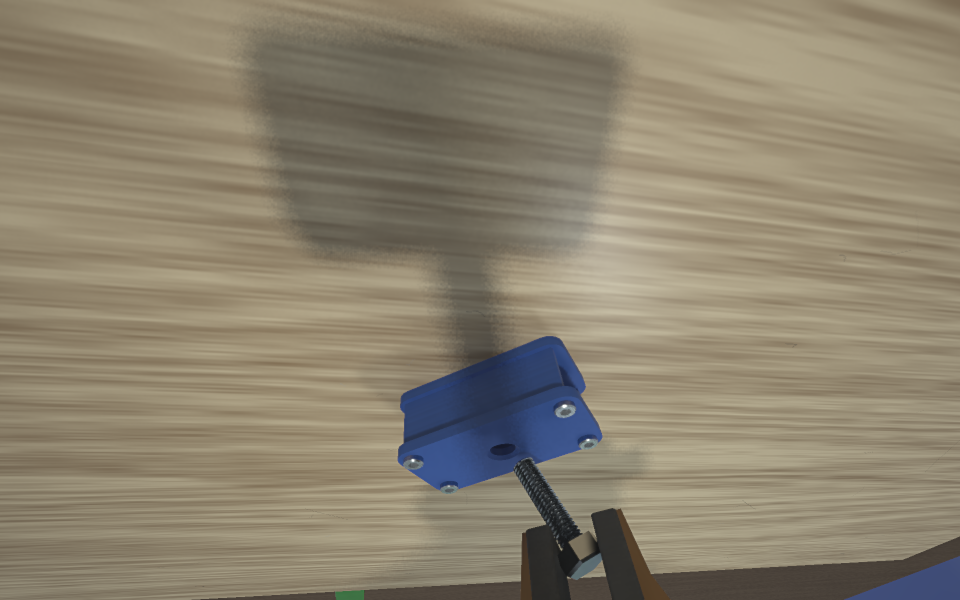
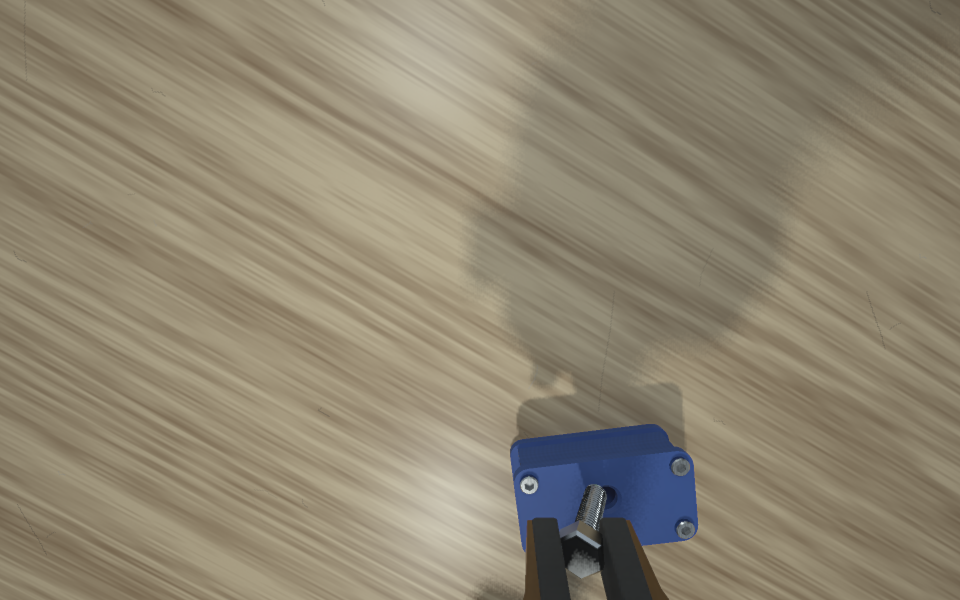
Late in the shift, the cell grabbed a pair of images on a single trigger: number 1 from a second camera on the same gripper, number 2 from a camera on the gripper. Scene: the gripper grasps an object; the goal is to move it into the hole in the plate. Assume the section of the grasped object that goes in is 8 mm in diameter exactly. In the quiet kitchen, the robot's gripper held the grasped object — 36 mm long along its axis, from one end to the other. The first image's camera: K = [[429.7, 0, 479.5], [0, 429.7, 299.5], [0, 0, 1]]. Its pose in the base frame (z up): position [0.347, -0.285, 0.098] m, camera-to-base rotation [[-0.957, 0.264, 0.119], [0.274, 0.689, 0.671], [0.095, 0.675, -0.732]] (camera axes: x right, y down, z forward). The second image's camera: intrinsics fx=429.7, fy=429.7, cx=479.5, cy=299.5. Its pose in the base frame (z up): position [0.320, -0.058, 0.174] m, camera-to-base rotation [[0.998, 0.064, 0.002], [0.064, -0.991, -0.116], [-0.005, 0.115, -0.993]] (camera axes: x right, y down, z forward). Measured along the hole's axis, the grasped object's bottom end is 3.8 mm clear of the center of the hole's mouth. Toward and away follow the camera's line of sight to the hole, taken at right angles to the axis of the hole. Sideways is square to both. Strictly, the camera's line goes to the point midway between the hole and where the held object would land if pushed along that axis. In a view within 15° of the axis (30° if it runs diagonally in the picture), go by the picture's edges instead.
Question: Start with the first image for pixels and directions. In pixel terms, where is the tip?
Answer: [522, 464]

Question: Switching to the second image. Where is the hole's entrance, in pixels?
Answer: [606, 499]

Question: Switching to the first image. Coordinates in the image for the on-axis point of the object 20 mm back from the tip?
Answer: [556, 516]

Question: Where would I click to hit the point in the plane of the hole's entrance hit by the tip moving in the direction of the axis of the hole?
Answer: [520, 454]

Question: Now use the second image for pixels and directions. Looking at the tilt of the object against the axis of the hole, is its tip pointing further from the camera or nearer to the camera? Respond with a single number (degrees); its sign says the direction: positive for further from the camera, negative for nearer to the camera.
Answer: 11.9

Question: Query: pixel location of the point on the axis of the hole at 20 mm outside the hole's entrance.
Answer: [624, 535]

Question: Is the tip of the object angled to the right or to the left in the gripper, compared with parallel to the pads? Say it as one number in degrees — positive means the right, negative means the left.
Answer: 21.3

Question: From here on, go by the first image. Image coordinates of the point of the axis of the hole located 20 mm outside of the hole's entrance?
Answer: [511, 511]

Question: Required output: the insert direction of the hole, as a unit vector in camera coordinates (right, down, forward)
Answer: [-0.10, -0.68, 0.73]

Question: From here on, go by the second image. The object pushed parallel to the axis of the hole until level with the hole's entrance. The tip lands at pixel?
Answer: [592, 488]

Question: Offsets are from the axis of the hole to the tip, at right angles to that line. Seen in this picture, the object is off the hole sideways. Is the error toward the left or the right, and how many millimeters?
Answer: Toward the left, 2.6 mm

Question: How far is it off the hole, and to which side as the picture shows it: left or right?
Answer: 2.6 mm to the left

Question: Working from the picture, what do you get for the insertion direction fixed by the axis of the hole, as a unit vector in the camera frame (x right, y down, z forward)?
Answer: [0.01, -0.12, 0.99]

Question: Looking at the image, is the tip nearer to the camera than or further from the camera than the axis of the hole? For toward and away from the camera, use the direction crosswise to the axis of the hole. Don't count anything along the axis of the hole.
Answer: Nearer

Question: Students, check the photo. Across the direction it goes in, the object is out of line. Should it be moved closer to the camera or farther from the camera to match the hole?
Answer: Farther

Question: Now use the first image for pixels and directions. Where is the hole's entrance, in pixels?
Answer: [503, 452]

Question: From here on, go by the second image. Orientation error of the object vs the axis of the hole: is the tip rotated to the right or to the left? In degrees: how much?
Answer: 18.7° right

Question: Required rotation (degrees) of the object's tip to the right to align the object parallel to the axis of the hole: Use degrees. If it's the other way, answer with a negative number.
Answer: -18.7

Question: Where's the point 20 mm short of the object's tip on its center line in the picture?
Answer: [587, 525]

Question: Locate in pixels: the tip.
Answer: [595, 494]

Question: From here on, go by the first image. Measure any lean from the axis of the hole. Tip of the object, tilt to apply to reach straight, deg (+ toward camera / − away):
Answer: 2.7°

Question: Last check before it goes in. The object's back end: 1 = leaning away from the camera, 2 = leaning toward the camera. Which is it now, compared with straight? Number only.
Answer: 2
